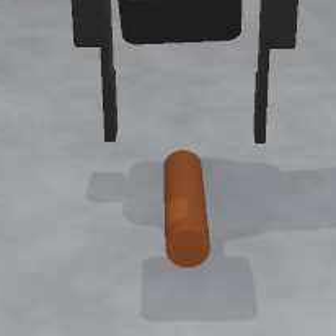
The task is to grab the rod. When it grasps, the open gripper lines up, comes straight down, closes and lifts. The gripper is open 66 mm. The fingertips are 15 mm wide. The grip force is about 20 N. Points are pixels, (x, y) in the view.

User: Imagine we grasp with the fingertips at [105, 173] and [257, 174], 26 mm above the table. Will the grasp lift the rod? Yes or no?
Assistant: No
